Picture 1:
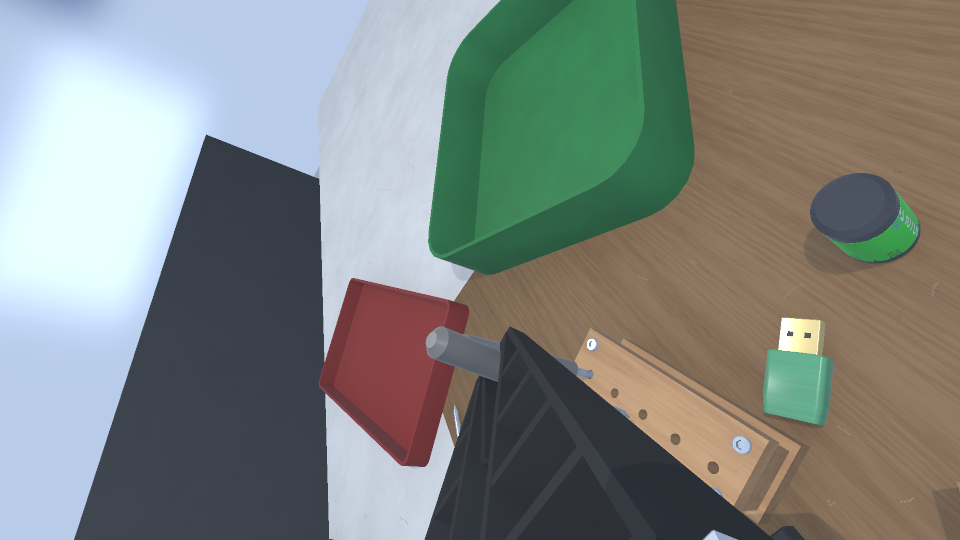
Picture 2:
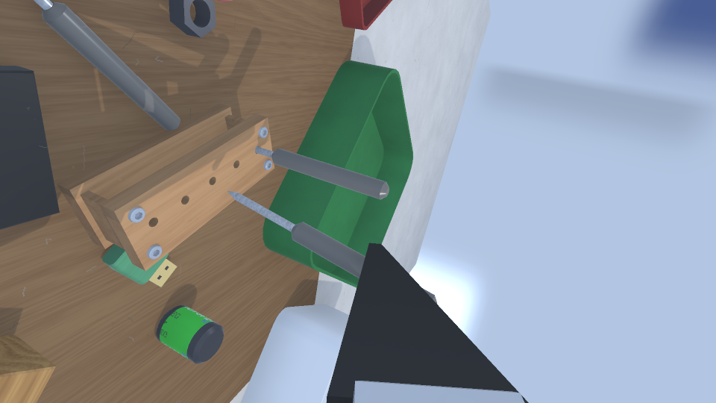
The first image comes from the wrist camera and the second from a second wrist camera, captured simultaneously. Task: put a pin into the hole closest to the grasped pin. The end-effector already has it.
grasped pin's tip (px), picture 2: [228, 191]
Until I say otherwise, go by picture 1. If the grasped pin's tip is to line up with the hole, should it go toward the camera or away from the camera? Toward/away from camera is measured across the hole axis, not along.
away
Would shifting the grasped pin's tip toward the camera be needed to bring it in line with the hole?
no
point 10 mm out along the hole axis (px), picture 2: [230, 187]
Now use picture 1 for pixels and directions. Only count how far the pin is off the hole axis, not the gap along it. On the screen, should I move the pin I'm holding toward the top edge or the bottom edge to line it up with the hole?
top
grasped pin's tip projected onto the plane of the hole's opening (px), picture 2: [207, 183]
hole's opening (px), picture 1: [642, 414]
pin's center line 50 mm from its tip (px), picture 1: [540, 382]
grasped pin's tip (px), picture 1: [629, 417]
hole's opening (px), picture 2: [212, 181]
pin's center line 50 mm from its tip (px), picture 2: [331, 249]
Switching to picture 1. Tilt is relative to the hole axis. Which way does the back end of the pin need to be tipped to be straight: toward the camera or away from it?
The back end needs to be tipped away from the camera.
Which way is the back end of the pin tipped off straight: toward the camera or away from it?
The back end is tipped toward the camera.
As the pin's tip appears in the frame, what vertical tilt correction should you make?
Tip tilted up
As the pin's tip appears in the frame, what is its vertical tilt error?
Tip tilted down
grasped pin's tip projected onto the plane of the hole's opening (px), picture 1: [648, 420]
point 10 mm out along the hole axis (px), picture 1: [626, 411]
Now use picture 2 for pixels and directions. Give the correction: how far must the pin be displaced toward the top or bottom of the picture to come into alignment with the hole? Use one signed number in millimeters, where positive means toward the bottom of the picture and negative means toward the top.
-1.7 mm
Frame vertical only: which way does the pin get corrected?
Toward the top
